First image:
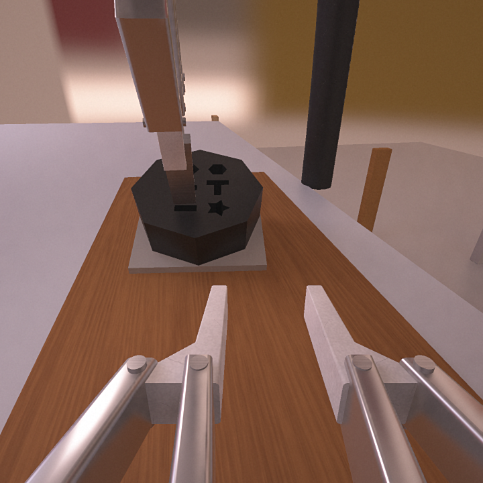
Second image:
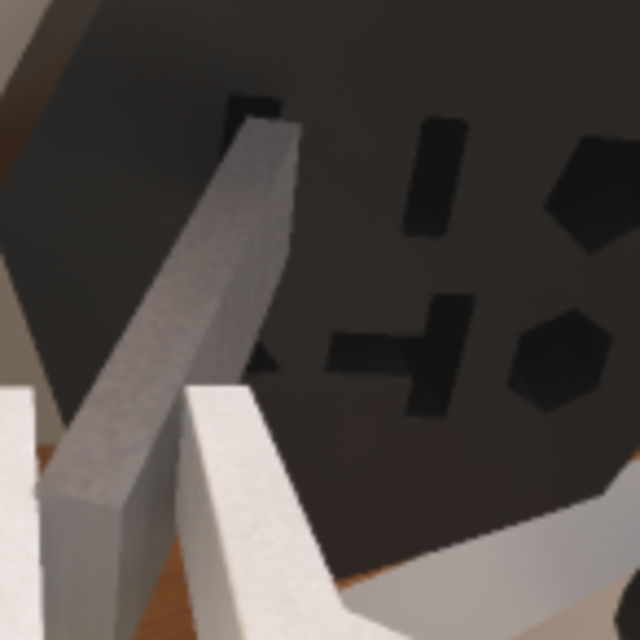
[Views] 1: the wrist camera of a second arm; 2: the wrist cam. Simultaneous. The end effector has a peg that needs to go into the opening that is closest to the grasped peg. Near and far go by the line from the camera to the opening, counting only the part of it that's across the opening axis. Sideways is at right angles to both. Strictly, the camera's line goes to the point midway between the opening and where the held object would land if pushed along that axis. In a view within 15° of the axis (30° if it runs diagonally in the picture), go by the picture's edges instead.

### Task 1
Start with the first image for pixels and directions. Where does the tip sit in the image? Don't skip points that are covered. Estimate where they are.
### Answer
(184, 200)
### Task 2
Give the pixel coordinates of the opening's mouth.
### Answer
(185, 208)
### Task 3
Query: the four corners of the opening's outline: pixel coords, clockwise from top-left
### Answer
(174, 205), (196, 205), (196, 211), (173, 211)
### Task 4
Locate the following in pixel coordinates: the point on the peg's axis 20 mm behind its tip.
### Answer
(182, 189)
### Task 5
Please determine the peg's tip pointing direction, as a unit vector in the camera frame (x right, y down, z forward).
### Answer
[-0.10, 0.32, 0.94]
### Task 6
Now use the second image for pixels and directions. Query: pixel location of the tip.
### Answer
(268, 187)
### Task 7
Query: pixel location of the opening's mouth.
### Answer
(245, 164)
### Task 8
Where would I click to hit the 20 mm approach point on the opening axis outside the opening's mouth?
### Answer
(273, 223)
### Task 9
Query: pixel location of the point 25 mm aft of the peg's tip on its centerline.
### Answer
(230, 270)
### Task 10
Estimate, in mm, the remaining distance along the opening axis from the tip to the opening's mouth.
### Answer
8.1 mm
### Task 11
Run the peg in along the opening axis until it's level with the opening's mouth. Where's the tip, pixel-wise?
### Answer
(257, 165)
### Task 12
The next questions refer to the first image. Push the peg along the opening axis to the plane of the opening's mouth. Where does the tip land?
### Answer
(185, 206)
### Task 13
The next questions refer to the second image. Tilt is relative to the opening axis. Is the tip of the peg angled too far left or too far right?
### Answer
Too far right
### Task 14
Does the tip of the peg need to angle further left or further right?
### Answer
Further left
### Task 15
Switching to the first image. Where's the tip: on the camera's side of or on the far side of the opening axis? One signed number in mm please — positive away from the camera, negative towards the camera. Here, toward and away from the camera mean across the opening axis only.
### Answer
+1.6
